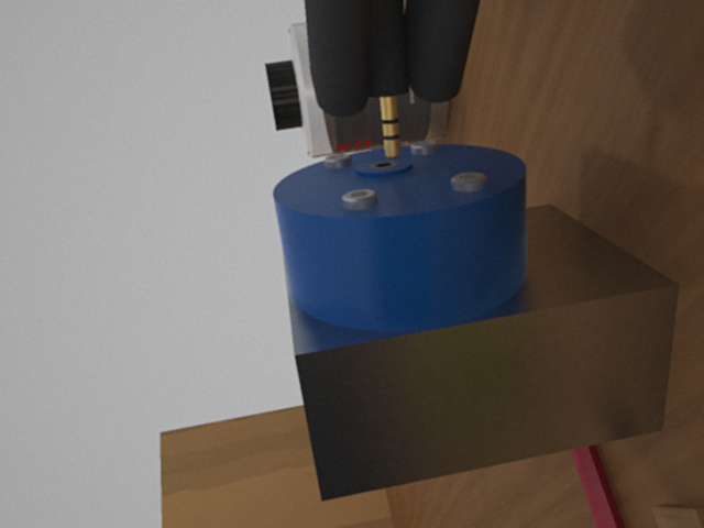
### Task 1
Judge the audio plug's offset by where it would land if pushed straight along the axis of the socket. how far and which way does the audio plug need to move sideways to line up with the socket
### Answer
2.3 mm left
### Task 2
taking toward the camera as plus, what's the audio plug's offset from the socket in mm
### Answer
+3.4 mm
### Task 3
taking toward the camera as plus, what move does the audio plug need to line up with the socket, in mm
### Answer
-3.4 mm
